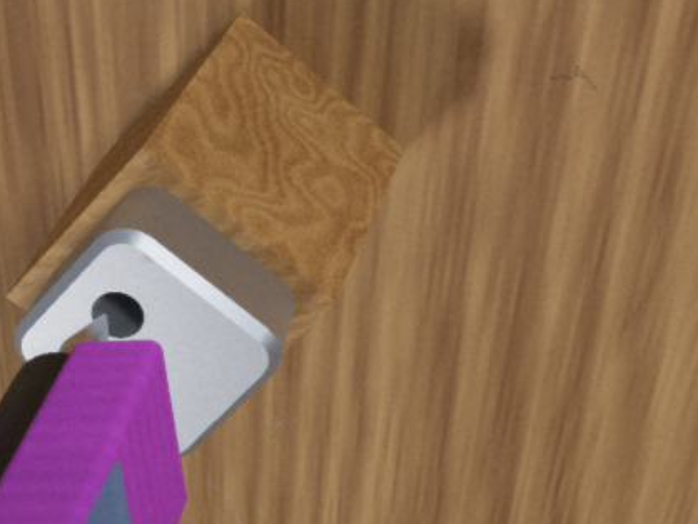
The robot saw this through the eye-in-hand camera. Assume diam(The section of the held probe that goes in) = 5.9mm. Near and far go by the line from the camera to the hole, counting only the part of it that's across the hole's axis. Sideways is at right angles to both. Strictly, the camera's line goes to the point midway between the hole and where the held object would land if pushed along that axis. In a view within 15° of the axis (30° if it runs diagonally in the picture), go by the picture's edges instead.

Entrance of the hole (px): [117, 315]
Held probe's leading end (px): [104, 316]
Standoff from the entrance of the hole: 0.0065 m
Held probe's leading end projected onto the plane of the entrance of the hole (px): [118, 291]
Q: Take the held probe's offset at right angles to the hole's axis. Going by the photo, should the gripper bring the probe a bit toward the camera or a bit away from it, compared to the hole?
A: A bit away from the camera, 3.4 mm.
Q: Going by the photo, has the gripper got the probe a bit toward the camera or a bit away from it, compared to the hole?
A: A bit toward the camera, 3.4 mm.
